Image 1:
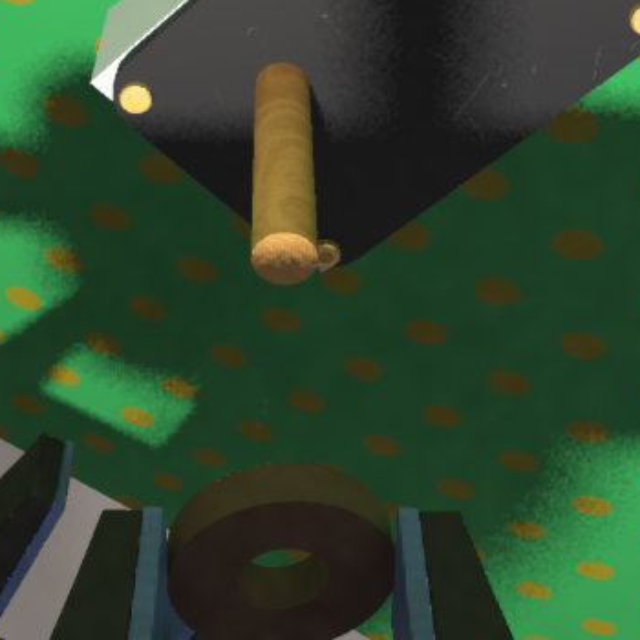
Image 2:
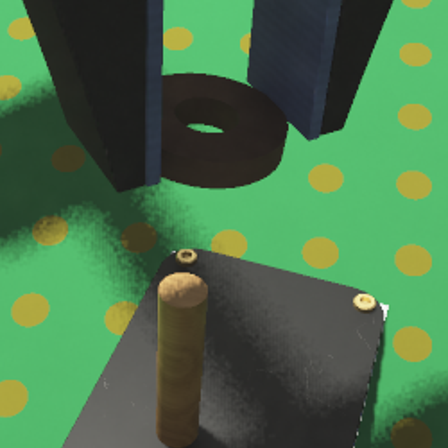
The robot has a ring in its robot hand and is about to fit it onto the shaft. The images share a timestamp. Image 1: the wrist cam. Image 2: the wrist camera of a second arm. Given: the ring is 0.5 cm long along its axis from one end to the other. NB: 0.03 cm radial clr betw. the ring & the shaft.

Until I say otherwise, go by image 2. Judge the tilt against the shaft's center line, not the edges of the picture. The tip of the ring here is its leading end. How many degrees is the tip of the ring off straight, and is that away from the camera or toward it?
2°, toward the camera
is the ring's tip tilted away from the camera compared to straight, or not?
no
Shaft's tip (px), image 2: (183, 289)
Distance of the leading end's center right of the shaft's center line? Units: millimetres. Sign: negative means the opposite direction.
2.0
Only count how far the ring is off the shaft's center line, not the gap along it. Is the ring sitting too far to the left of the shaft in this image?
No
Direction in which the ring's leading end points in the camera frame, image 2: [-0.15, 0.75, 0.65]
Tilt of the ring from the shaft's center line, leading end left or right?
Left
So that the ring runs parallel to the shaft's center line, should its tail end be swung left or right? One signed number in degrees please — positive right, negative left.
-5
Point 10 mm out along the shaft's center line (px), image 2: (184, 247)
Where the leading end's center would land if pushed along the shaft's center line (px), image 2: (193, 312)
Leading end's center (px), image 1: (278, 537)
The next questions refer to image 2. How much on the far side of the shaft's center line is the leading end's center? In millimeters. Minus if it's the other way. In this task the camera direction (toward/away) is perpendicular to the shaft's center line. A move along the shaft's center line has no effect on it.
-5.5
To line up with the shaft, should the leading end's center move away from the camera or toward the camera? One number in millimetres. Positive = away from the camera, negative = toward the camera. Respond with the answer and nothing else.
5.5
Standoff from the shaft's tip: 35.6 mm
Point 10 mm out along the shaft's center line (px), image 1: (285, 315)
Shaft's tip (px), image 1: (284, 259)
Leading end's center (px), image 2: (203, 141)
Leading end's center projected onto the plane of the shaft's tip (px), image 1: (277, 292)
